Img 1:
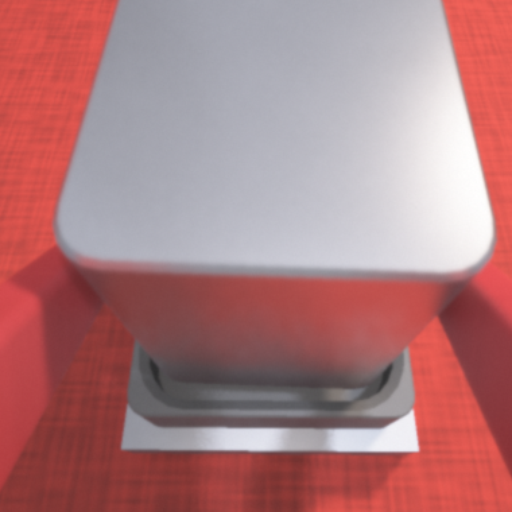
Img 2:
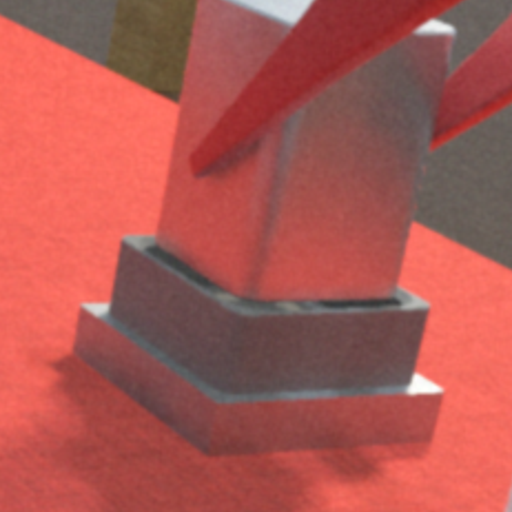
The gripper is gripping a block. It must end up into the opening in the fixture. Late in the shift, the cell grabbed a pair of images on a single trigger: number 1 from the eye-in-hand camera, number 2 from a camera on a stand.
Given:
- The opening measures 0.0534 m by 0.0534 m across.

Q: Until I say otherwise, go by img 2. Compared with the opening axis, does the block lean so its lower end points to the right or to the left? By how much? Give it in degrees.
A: 0°
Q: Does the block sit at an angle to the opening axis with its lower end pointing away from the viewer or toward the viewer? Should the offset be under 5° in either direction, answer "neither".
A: neither
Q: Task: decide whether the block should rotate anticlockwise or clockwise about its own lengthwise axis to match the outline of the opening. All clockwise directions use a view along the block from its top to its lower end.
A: anticlockwise
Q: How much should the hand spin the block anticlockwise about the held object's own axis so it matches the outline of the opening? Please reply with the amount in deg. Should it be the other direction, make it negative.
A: 2
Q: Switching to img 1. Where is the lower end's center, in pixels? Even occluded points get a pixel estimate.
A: (271, 271)
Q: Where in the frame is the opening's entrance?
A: (271, 271)
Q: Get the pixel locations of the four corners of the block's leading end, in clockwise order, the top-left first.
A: (184, 179), (364, 185), (381, 386), (155, 378)
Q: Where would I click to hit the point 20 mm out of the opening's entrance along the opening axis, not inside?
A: (272, 237)
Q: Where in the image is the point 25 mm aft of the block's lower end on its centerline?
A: (273, 227)
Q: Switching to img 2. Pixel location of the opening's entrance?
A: (271, 269)
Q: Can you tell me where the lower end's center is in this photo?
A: (272, 269)
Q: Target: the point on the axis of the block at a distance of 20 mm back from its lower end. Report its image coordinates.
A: (287, 196)
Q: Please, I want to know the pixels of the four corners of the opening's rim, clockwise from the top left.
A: (131, 238), (297, 235), (419, 303), (243, 309)
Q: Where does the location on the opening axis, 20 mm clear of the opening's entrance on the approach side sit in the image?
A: (286, 197)
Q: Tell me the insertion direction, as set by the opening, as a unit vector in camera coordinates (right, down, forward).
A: [-0.10, 0.93, 0.34]
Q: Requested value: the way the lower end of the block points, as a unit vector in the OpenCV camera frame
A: [-0.10, 0.93, 0.34]
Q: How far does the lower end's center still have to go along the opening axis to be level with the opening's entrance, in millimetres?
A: 0.2 mm
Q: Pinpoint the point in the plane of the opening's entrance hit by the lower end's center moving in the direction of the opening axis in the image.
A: (272, 269)
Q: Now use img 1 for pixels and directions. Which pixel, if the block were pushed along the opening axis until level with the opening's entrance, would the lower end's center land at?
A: (271, 271)
